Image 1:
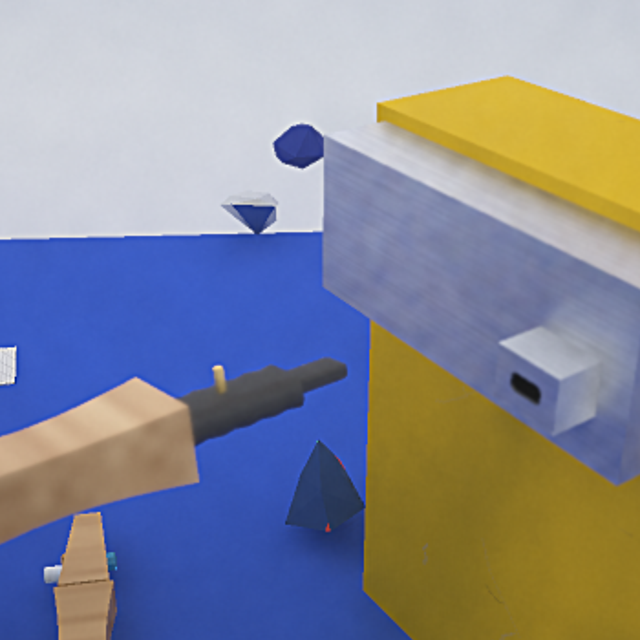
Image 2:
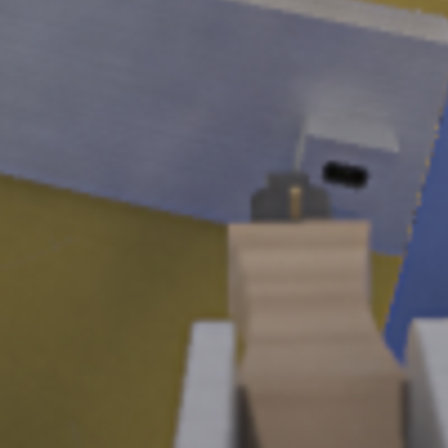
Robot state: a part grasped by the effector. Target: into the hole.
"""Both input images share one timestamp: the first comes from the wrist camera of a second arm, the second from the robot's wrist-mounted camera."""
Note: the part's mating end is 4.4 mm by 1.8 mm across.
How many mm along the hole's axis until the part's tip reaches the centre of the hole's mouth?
24 mm

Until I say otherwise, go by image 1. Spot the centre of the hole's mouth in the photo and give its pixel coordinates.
(525, 388)

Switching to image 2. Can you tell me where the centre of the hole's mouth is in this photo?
(345, 175)

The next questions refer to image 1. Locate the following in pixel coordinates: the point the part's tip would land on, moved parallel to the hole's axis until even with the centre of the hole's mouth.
(482, 313)

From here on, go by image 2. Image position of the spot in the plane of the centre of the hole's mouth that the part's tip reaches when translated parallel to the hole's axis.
(284, 106)

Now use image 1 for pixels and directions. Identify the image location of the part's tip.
(337, 366)

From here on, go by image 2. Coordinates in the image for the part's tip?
(286, 179)

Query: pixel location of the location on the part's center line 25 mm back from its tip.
(300, 275)

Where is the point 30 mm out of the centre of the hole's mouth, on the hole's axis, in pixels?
(359, 281)

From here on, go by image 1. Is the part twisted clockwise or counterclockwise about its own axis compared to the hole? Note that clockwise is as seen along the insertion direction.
Counterclockwise

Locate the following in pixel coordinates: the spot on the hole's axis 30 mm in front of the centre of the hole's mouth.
(335, 469)

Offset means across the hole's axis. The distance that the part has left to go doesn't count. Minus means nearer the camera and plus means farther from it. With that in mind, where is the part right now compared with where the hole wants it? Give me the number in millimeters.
+2 mm

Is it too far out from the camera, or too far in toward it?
Too far out from the camera, 2 mm.

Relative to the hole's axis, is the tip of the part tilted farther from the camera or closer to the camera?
Farther

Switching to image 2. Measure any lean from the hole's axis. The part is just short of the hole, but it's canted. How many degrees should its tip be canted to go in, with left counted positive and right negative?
-2.0°

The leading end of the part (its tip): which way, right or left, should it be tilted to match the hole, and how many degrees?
Right, 2.0°

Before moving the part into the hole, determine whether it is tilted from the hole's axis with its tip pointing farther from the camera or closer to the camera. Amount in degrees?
1.1° farther

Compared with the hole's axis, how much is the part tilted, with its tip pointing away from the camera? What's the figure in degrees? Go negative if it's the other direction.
+1.1

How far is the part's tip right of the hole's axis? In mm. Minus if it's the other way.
-6

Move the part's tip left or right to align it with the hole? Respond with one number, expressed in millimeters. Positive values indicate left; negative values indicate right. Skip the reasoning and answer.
-6
